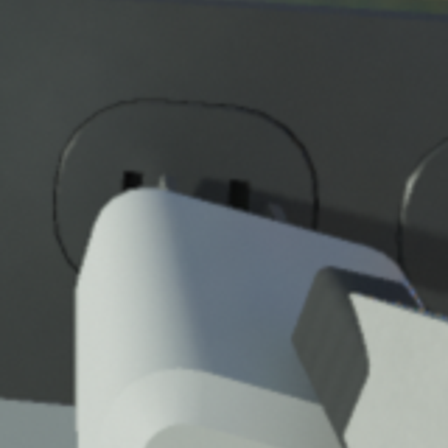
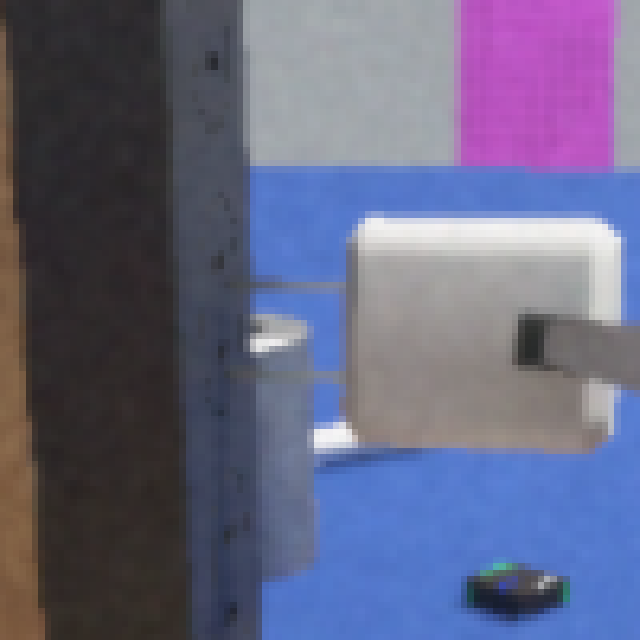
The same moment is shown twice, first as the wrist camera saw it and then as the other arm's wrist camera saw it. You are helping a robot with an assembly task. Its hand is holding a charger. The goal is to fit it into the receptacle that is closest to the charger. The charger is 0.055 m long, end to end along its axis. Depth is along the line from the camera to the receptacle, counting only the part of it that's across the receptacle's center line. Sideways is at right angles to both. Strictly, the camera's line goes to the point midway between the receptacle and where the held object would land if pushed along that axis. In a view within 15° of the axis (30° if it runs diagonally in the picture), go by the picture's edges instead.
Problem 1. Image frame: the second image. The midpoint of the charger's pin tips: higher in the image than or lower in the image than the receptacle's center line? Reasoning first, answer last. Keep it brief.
Leading end at [232, 329], receptacle at [220, 306]
Gap along the axis ≈ 1.6 mm
Pushed straight in, it lands at [221, 328]
Its miss has a component of 22.0 px down in the image
Scale that way ≈ 6.97 px/mm
Offset = 22.0 / 6.97 = 3.2 mm
Answer: lower

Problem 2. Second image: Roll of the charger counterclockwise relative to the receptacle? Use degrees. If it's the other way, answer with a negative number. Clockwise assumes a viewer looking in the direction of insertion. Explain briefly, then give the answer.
Across its leading end, its midline runs from [230, 378] to [233, 279]
Matched to the receptacle, that would run from [233, 377] to [230, 280]
So it's rolled about 12° clockwise
Answer: -12

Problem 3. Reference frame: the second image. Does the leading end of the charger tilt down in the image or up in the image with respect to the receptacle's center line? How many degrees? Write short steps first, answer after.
Leading end at [232, 329]
30 mm back along its center line: [437, 334]
If it were straight, that would be at [439, 330]
The difference has a component of 3.8 px down in the image
At about 7.12 px/mm, that's 3.8 / 7.12 = 0.5 mm
Its back end leans asin(0.5 / 30) = 1° that way, so its leading end points up in the image
Answer: up, 1°

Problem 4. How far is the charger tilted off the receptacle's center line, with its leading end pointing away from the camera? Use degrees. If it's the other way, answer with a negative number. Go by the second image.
5
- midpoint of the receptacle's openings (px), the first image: [184, 205]
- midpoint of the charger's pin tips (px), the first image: [213, 212]
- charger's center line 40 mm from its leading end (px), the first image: [277, 416]
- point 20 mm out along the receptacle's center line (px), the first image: [206, 268]
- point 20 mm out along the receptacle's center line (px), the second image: [358, 307]
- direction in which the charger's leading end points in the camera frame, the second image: [-0.96, -0.05, 0.26]
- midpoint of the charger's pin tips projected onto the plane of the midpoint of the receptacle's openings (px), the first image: [211, 208]

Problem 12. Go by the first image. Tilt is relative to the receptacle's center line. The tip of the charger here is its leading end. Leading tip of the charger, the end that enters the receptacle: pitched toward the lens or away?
Toward the lens
